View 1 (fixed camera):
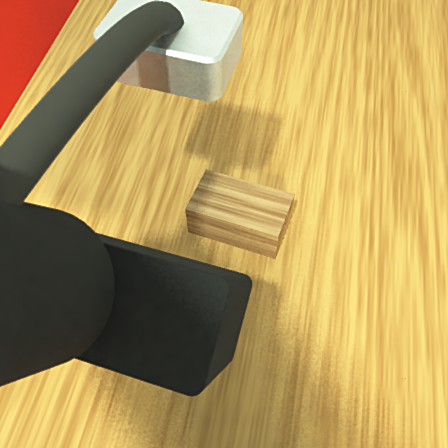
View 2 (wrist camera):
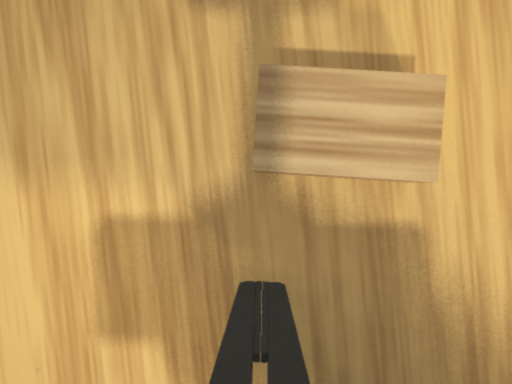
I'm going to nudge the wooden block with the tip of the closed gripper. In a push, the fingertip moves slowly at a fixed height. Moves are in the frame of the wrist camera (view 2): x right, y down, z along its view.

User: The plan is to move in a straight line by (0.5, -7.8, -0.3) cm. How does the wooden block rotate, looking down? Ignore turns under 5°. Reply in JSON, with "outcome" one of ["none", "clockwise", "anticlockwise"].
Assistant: {"outcome": "clockwise"}

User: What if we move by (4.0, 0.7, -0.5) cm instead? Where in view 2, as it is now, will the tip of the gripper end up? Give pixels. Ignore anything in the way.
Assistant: (367, 308)
